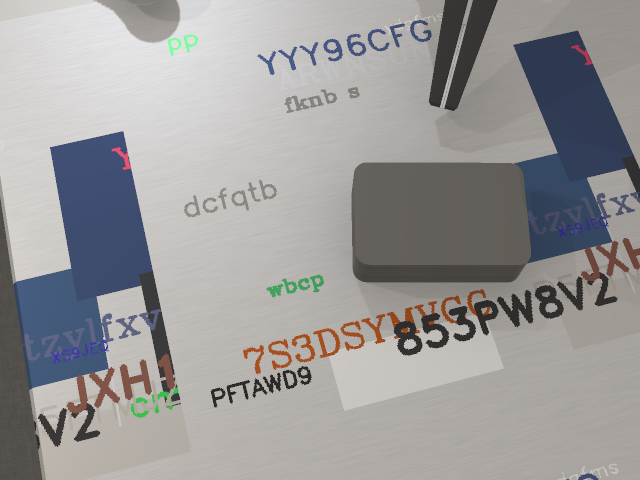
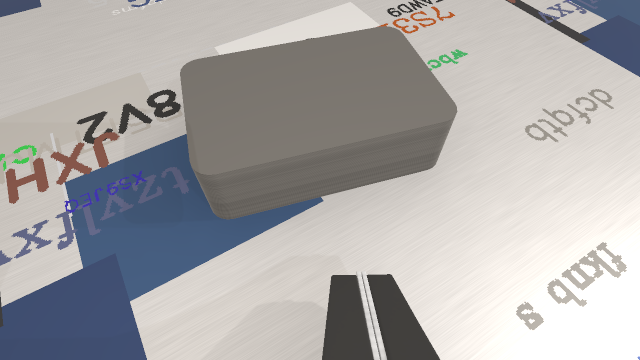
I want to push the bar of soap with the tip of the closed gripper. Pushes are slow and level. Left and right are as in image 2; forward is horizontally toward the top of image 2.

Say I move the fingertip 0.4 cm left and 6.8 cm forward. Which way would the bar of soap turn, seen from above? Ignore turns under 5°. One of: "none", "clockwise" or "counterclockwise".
counterclockwise

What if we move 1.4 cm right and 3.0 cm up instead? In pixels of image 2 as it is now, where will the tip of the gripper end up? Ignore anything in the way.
[455, 235]

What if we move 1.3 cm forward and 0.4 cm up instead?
[358, 234]

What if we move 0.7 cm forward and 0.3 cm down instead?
[357, 270]
